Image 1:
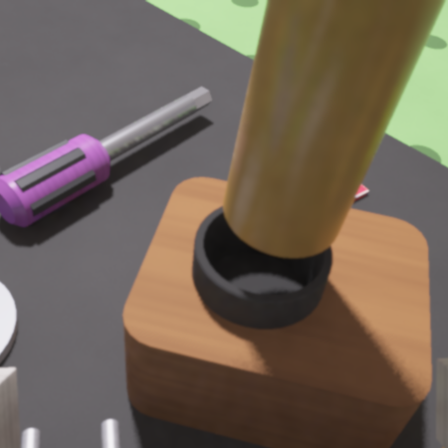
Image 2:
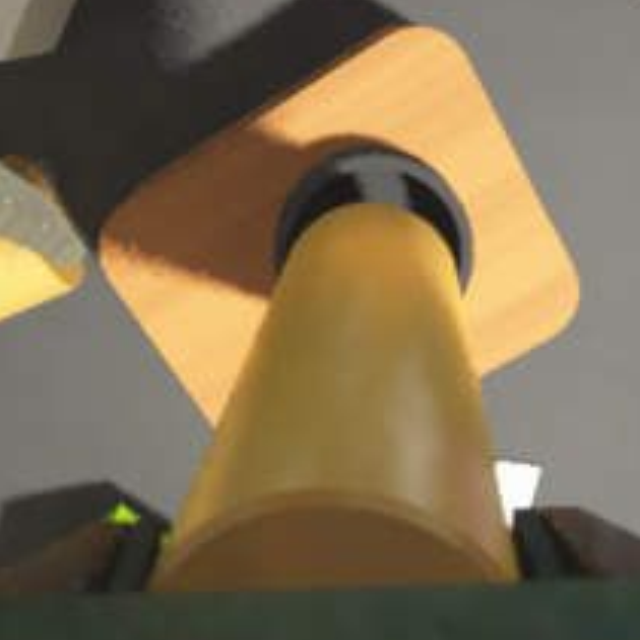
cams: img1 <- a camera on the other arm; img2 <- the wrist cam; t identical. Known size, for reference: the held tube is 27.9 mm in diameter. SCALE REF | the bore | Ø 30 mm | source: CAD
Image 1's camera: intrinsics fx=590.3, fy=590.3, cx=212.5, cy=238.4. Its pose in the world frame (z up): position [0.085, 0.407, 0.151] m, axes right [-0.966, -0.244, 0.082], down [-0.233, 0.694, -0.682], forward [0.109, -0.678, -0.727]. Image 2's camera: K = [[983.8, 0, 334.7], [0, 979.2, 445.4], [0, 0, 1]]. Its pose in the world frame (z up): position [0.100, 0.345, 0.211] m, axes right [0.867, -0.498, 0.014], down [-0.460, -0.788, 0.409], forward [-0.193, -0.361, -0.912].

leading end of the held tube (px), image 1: (282, 210)
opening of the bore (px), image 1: (264, 246)
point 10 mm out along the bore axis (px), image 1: (270, 217)
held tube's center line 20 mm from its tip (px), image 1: (304, 145)
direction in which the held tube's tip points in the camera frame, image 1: [-0.14, 0.64, 0.75]
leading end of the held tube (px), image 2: (369, 290)
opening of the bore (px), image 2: (374, 257)
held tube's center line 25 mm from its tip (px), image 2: (364, 338)
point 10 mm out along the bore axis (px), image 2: (377, 272)
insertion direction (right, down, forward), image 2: [-0.01, -0.41, 0.91]
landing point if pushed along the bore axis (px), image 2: (366, 272)
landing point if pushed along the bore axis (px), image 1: (274, 243)
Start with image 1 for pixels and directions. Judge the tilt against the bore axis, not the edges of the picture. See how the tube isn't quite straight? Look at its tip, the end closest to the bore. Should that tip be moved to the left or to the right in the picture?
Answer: Right
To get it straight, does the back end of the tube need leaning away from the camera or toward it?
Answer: Away from the camera
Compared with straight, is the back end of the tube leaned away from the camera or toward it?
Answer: Toward the camera
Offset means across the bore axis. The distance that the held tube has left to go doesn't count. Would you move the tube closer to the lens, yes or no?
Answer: Yes
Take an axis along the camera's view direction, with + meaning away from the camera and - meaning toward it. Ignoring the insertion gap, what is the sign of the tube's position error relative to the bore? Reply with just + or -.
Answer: +
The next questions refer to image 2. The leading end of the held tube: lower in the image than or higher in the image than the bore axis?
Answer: lower
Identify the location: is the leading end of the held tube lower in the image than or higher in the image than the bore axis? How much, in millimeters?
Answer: lower, 2.5 mm
